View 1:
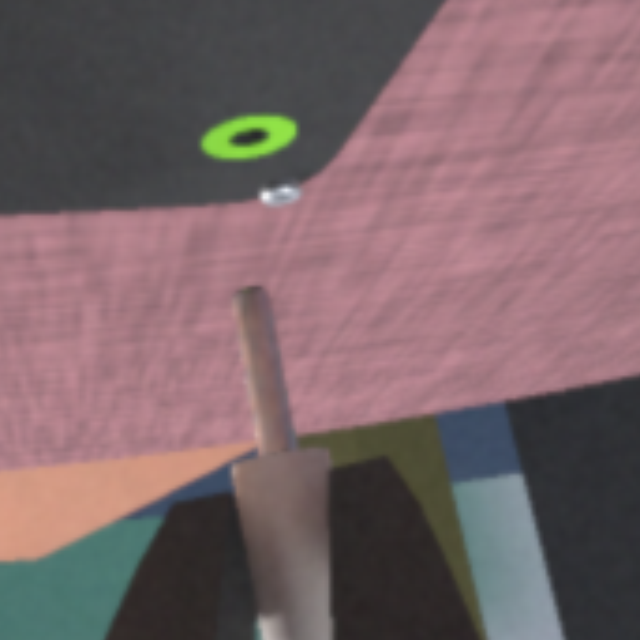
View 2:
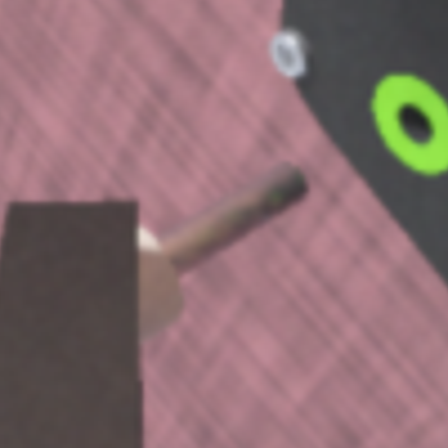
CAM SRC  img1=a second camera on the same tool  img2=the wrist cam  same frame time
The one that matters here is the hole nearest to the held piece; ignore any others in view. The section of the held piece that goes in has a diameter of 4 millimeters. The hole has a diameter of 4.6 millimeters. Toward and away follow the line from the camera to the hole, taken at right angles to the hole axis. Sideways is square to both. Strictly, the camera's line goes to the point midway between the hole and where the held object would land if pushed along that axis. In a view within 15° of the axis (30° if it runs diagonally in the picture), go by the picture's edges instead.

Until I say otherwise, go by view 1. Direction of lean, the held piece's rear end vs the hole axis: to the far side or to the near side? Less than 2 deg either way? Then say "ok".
ok
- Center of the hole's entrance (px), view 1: [249, 137]
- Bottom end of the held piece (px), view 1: [249, 290]
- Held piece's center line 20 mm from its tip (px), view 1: [283, 479]
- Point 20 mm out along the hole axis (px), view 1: [282, 312]
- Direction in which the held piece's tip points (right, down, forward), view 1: [-0.20, -0.86, 0.46]
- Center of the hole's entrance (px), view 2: [415, 124]
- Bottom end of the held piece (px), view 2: [296, 178]
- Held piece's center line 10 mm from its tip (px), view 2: [214, 229]
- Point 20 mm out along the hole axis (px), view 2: [271, 221]
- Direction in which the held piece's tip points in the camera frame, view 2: [0.74, -0.40, 0.54]
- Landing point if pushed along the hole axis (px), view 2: [417, 98]
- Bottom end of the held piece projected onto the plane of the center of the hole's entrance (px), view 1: [223, 144]
